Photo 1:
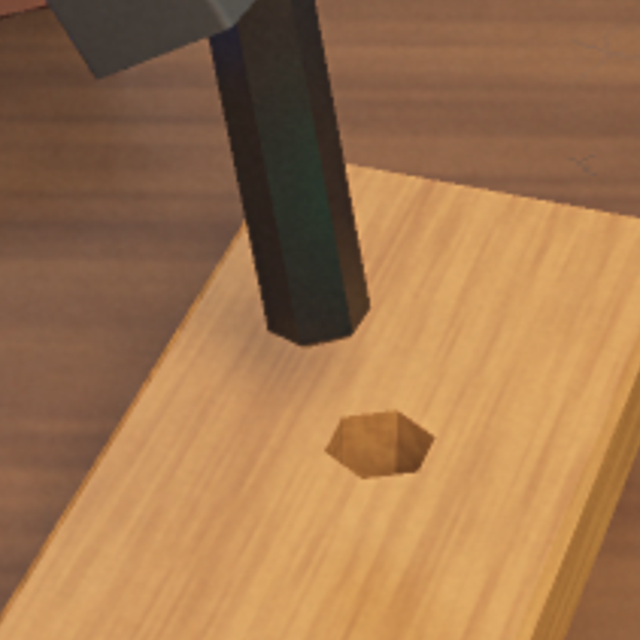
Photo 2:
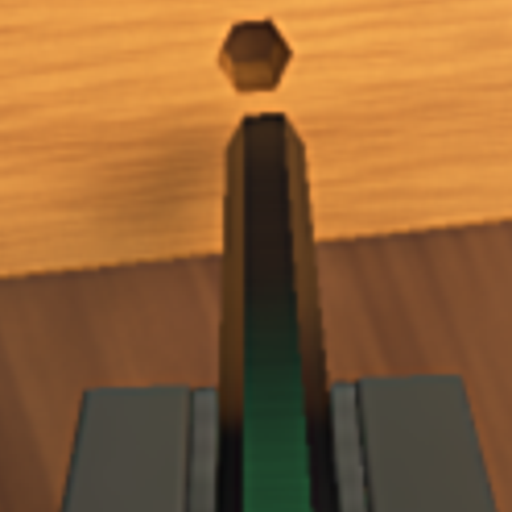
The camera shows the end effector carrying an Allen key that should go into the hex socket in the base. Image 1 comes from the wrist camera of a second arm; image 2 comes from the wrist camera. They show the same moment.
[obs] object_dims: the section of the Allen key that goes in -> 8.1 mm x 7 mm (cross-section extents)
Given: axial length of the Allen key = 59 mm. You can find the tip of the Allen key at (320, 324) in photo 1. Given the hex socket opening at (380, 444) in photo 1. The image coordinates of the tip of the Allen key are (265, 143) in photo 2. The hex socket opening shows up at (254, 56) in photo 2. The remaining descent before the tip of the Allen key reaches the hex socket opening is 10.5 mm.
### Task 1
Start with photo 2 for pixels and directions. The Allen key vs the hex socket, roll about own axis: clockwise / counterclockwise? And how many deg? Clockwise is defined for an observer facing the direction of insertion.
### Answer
Clockwise, 1°
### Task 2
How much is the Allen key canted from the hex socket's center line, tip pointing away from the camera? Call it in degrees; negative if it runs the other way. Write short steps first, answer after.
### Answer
If it were straight, the Allen key would be seen about 23° from end-on
It's seen about 34° from end-on
Its back end leans 34 - 23 = 11° farther from the camera, so its tip points closer to the camera
So: -11
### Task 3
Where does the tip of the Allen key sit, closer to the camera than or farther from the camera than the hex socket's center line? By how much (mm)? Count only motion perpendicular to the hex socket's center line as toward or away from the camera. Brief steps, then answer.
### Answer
Photo 2: tip at (265, 143), hex socket at (254, 56)
Photo 1: tip at (320, 324), hex socket at (380, 444)
Let g be the gap along the axis, d the offset away from photo 2's camera, and s the offset to the right in photo 2
s ≈ -0.9 mm
In photo 2 it looks 8.0 mm out along the axis: 0.32 g + 0.95 d + 0.01 s = 8.0
In photo 1 it looks 9.0 mm out along the axis: 0.77 g + 0.09 d - 0.63 s = 9.0
Solving: g = 10.4 mm, d = 4.9 mm
So: Farther, 4.9 mm
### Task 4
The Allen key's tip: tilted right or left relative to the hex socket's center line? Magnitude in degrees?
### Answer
Right, 7°
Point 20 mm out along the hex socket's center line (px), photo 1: (382, 235)
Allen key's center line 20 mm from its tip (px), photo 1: (274, 87)
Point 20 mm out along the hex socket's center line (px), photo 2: (272, 131)
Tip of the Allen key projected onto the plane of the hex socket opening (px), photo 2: (256, 102)
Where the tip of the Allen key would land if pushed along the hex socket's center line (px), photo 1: (320, 430)
